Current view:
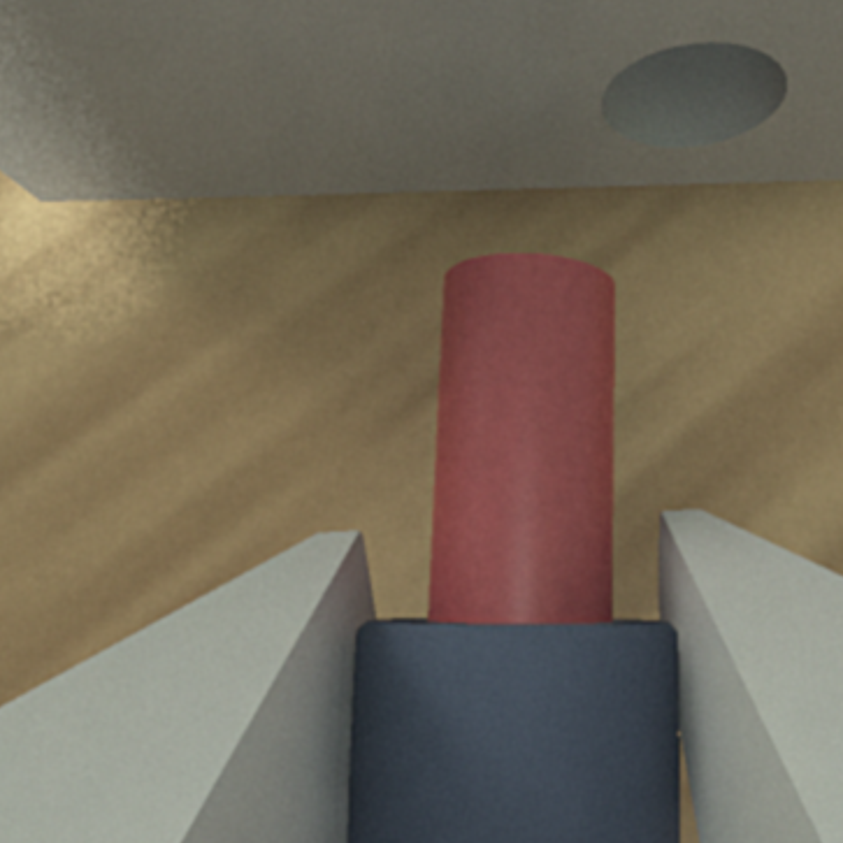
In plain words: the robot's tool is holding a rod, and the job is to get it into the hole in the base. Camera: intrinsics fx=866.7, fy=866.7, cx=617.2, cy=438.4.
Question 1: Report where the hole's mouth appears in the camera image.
(693, 100)
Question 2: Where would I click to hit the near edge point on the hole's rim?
(700, 42)
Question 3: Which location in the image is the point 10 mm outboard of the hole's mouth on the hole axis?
(708, 266)
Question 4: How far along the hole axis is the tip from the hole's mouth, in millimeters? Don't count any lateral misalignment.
9.4 mm
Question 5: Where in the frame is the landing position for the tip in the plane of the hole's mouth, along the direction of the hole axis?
(522, 136)
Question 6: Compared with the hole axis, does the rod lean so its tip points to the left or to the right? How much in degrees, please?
4° right
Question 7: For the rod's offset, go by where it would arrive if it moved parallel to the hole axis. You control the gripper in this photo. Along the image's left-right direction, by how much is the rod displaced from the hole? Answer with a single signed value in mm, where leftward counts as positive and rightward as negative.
+10.2 mm
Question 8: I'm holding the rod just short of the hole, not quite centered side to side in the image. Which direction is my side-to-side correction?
Rightward.
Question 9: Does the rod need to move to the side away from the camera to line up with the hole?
No
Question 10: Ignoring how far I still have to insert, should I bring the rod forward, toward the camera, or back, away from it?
I should bring it forward.
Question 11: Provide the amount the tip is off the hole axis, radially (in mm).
10.5
